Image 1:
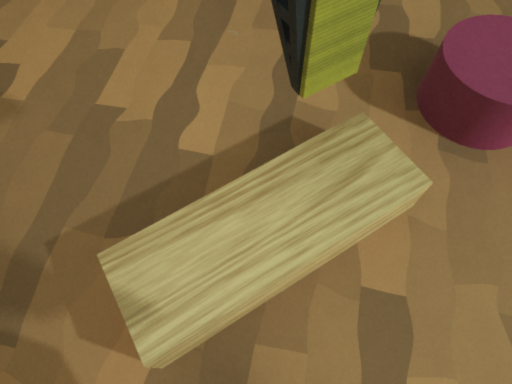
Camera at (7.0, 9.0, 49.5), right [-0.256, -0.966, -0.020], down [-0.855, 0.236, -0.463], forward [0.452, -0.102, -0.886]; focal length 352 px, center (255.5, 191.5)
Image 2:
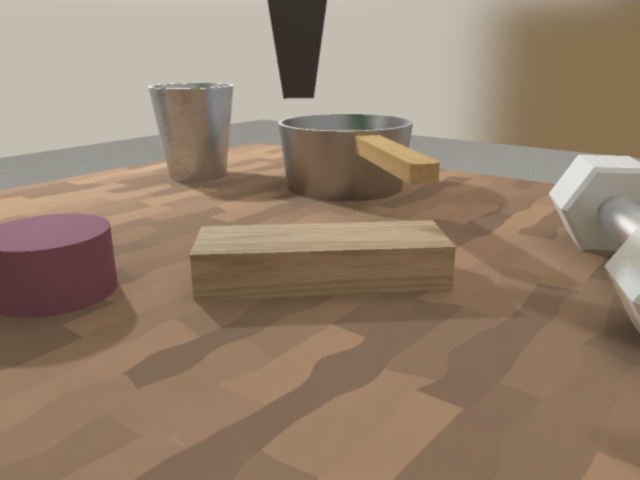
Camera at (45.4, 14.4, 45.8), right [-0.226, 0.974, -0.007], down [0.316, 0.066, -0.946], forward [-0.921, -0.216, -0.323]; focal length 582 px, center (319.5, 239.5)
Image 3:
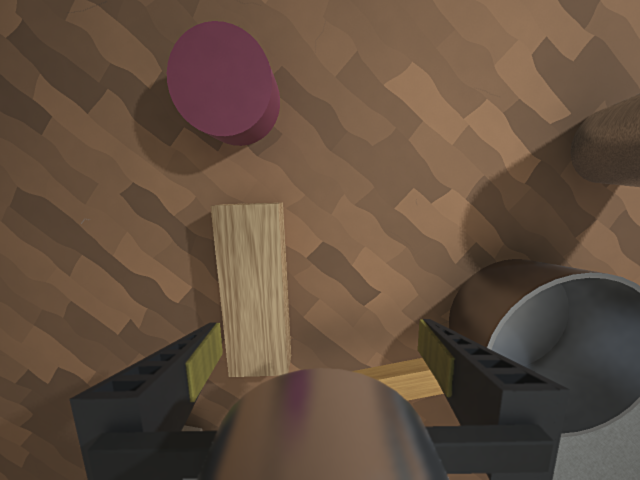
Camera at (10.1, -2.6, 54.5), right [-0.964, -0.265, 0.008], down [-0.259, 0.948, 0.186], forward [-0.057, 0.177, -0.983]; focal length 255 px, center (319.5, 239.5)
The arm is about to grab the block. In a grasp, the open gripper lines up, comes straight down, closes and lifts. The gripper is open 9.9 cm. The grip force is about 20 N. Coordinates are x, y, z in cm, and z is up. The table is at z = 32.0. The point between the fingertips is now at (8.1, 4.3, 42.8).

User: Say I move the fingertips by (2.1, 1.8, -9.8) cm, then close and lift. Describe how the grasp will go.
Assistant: A finger hits the block on the way in.

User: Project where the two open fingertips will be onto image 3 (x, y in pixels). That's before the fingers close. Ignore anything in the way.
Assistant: (235, 287) and (347, 286)

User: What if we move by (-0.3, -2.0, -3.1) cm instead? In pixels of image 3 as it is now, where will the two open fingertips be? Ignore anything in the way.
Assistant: (252, 281) and (415, 279)

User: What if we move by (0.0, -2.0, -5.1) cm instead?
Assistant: (254, 270) and (398, 268)

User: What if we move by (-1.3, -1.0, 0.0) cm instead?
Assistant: (251, 326) and (449, 323)

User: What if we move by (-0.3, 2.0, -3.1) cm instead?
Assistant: (237, 338) and (392, 335)

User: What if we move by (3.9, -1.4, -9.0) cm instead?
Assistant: (218, 250) and (337, 249)

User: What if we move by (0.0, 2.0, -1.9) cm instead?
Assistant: (226, 349) and (394, 346)

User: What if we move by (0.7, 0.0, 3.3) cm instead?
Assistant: (169, 383) and (434, 378)

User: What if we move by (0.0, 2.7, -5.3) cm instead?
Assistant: (241, 329) and (377, 327)
